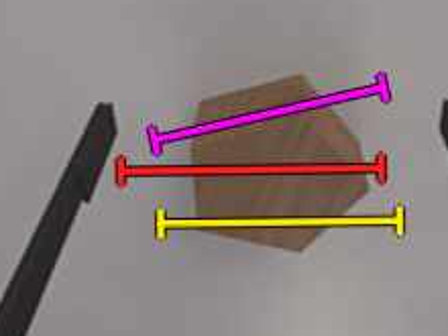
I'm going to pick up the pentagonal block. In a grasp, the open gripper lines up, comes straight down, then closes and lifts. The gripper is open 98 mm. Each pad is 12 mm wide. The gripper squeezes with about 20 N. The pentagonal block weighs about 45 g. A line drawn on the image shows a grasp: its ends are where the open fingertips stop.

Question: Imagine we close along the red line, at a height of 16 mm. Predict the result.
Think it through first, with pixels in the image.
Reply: Open fingertips: (120, 171) and (381, 168)
Way in: clear.
The fingers overlap it by 10 mm from their tips.
Width at the pads: 63 mm
Once gripped, the pads press on it head-on.
Weight: about 45 g
Center of mass: (273, 165), 4 mm horizontally from the middle of where it's gripped
The pads can hold that.
Answer: It's held firmly, and lifts cleanly.
